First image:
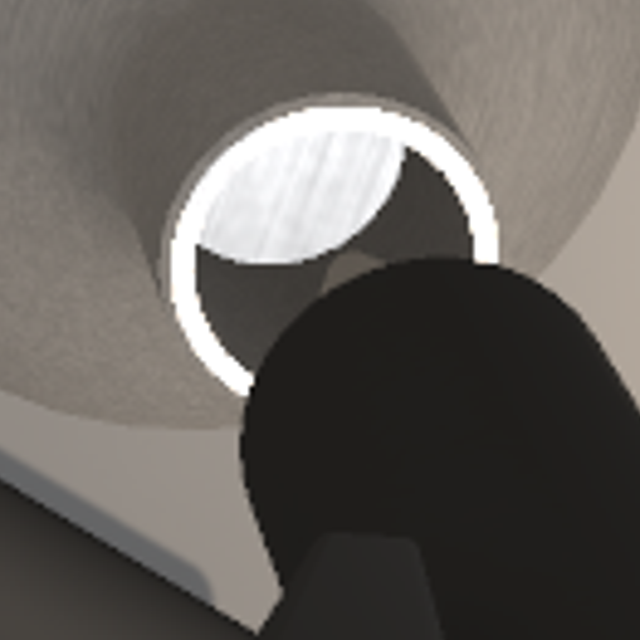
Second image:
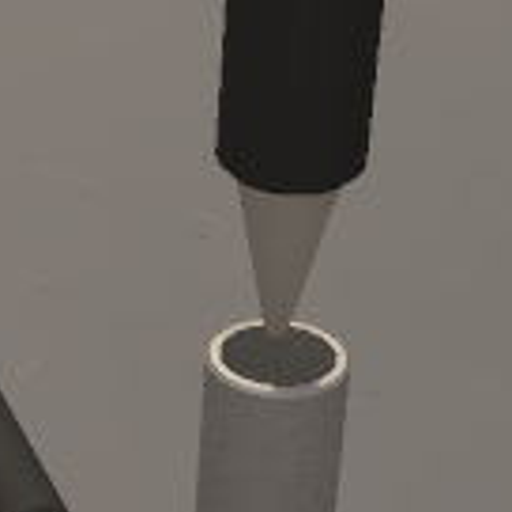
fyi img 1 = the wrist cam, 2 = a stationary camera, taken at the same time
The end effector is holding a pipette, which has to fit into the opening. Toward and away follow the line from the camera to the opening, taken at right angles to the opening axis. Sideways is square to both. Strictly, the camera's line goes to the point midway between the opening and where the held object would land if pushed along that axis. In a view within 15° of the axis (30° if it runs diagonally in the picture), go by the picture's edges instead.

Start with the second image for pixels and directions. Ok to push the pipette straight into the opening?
Yes. It's lined up and straight, so push it straight in.
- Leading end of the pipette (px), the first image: (352, 276)
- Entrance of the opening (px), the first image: (334, 263)
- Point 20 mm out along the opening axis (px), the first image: (422, 446)
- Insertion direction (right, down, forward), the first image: [0.00, -0.36, 0.93]
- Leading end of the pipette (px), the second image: (275, 331)
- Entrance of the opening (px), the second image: (278, 354)
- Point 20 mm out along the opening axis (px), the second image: (295, 152)
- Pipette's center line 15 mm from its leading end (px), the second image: (288, 179)
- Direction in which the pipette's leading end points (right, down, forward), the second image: [-0.01, 0.83, 0.56]
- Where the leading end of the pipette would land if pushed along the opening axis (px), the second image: (273, 355)
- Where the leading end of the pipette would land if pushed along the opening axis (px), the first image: (342, 256)
